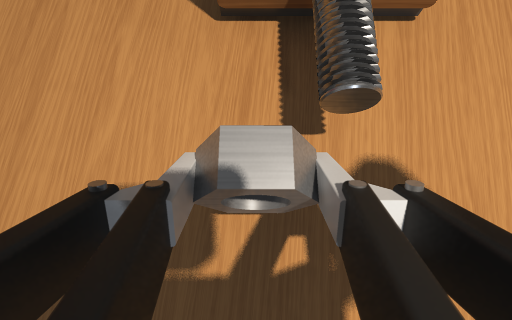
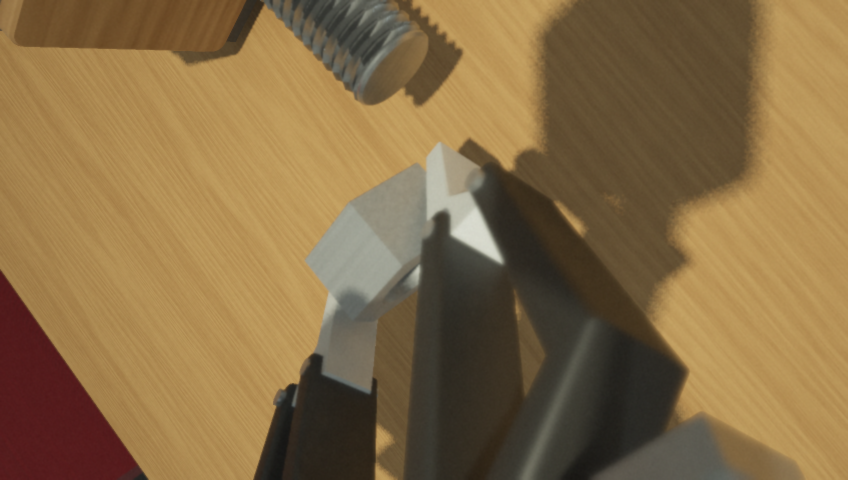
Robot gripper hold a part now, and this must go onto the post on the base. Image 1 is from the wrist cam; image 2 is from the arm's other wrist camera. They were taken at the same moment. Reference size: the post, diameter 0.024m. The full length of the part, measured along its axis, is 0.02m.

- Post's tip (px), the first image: (350, 101)
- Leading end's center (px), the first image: (256, 148)
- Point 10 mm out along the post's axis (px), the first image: (352, 126)
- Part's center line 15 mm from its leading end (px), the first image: (256, 188)
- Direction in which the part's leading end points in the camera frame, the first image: [0.00, -0.94, 0.35]
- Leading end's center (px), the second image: (370, 218)
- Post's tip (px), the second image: (395, 71)
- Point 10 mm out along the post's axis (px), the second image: (423, 99)
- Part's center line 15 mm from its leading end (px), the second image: (405, 259)
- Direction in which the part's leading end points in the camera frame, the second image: [-0.64, -0.74, 0.21]
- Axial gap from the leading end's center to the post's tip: 18.0 mm
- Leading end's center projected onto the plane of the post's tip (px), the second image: (328, 172)
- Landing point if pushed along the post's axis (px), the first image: (256, 104)
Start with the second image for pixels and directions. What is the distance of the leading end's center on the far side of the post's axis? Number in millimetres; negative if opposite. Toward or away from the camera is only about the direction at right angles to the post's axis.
18.0
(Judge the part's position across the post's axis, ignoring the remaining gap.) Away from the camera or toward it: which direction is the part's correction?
Toward the camera.
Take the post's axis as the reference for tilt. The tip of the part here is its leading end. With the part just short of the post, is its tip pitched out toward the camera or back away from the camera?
Back away from the camera
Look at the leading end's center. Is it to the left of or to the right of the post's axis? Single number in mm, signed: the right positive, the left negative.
-31.0
